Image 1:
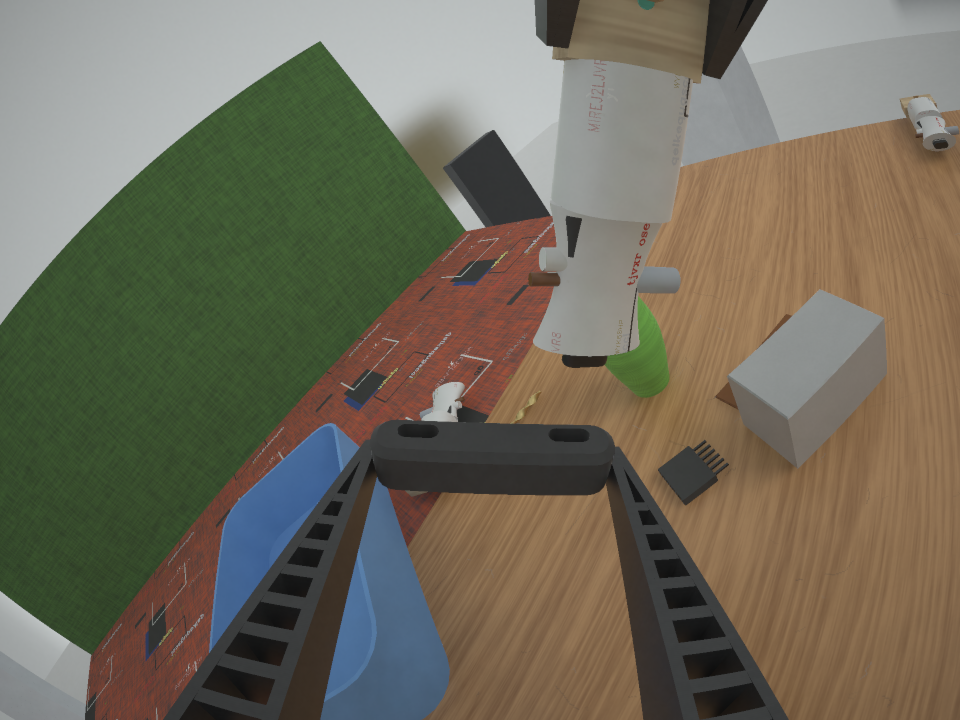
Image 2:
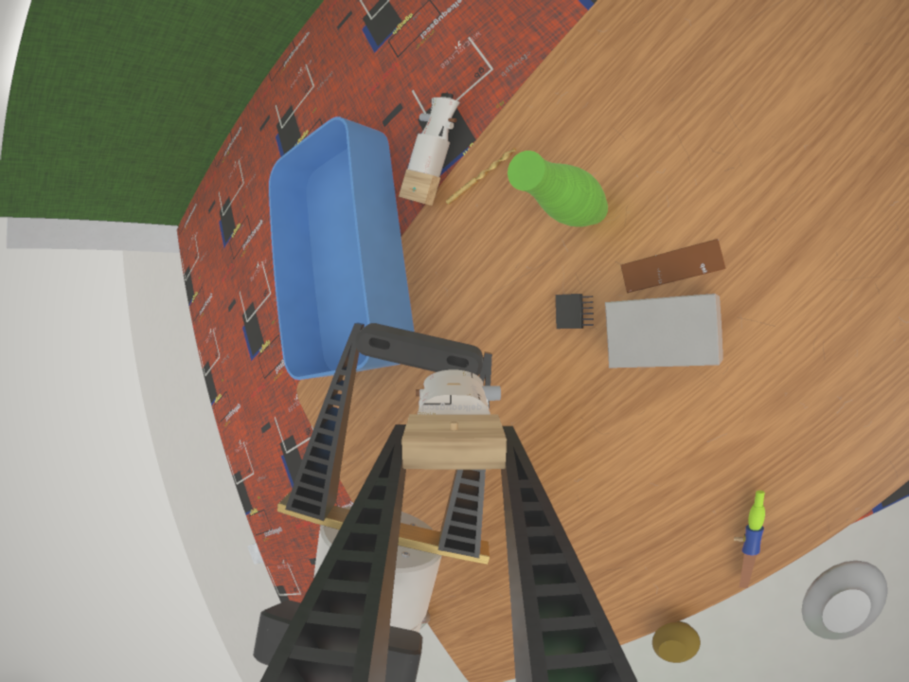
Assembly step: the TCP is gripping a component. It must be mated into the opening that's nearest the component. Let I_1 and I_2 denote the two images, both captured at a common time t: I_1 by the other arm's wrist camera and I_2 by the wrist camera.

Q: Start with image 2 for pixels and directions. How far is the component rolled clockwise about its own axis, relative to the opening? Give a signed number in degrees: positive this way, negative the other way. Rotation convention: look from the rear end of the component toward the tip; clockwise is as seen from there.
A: -12.2
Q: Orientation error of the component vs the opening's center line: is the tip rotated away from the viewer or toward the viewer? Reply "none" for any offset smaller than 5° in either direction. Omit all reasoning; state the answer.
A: Away
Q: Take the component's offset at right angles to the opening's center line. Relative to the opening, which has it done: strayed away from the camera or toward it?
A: away
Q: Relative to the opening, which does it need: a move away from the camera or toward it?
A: toward
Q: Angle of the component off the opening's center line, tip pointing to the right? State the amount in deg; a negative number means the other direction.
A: -3.0
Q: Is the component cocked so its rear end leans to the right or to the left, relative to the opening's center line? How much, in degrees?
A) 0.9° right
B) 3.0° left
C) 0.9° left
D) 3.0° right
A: D
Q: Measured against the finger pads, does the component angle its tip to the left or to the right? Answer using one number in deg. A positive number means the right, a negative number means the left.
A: -0.5
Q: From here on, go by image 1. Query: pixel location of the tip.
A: [584, 362]
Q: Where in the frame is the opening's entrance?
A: [569, 435]
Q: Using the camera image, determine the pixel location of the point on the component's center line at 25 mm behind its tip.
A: [601, 264]
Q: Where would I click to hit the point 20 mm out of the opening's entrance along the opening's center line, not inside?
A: [579, 380]
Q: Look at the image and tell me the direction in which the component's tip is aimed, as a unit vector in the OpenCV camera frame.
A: [-0.06, 0.85, 0.52]
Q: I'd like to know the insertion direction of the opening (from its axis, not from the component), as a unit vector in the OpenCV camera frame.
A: [0.00, 0.79, 0.62]
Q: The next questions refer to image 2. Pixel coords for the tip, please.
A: [453, 381]
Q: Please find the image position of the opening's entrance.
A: [457, 361]
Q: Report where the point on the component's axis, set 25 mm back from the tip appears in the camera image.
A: [453, 395]
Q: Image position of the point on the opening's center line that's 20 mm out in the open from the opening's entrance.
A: [454, 373]
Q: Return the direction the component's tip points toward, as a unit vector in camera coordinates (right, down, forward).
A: [-0.01, -0.14, 0.99]
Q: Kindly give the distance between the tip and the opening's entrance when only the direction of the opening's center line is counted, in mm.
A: 27.1
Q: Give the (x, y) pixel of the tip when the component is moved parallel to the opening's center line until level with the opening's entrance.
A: [457, 364]
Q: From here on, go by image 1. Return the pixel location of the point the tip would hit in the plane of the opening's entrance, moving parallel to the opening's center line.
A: [570, 439]
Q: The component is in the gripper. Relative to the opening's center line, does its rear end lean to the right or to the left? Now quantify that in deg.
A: 1.3° right
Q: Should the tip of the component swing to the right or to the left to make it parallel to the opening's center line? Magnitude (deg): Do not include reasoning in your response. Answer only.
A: 1.3° right
